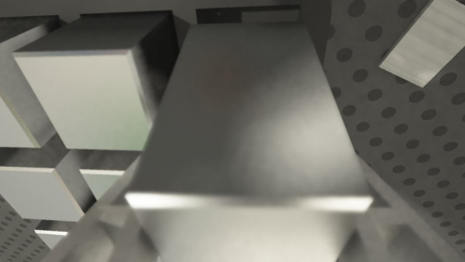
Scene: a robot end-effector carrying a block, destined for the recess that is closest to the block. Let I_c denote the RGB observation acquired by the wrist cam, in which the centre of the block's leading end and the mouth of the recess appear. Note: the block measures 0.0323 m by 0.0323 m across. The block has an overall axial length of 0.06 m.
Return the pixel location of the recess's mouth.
(247, 57)

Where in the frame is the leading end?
(246, 71)

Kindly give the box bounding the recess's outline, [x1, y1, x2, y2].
[195, 4, 300, 98]

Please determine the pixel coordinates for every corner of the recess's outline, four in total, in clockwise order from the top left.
(195, 8), (300, 4), (291, 98), (207, 98)

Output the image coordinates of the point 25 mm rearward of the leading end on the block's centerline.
(246, 120)

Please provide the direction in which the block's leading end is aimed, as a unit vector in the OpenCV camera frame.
[0.05, -0.70, 0.71]

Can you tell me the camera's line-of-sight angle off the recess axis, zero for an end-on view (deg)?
22°

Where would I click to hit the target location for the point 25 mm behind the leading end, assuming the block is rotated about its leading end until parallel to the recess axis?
(240, 113)

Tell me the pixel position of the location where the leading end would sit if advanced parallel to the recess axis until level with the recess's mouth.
(248, 57)

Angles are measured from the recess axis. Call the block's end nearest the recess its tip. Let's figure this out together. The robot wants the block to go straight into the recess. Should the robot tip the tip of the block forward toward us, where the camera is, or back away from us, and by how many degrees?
Back away from us, 5 degrees.

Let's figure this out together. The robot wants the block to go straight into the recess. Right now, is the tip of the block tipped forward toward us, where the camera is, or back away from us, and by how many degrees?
Forward toward us, 5 degrees.

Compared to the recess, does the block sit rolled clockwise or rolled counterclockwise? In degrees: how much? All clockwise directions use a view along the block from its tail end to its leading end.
clockwise, 1°

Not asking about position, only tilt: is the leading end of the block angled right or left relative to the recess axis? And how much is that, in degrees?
left, 4°

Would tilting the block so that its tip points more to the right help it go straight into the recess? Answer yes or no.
yes

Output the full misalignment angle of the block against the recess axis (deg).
7°
